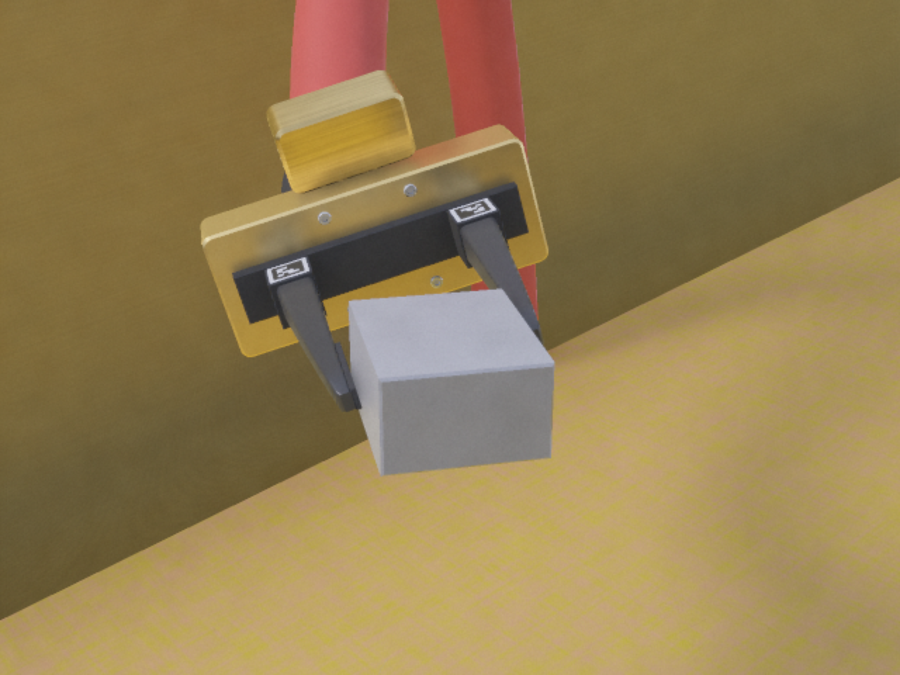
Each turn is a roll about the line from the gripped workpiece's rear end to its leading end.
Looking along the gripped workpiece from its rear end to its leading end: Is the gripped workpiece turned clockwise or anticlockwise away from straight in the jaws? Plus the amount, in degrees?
anticlockwise, 15 degrees
